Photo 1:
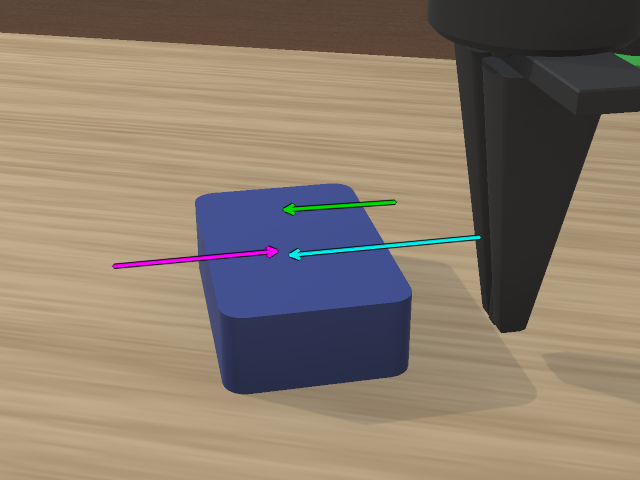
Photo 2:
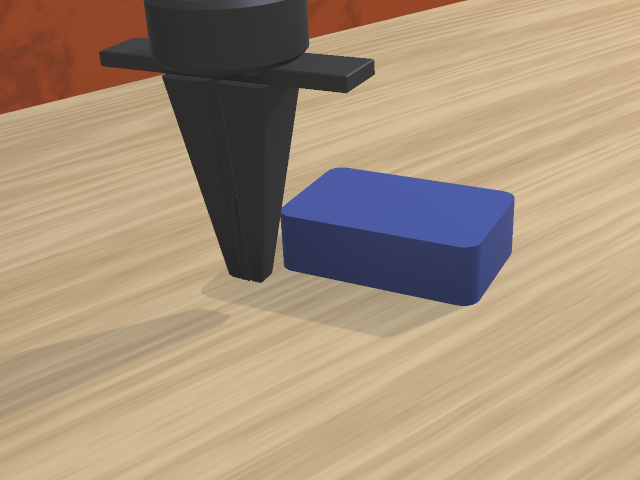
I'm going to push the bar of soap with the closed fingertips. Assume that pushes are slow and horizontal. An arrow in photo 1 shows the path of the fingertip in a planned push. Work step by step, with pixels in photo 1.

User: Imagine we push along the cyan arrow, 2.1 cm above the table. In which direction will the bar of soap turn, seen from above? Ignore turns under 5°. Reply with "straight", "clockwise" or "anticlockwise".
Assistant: Center of mass: (294, 276)
Path: (479, 237) to (290, 255)
The line of the push goes through the center of mass.
That leaves almost no lever to turn it.
Answer: straight
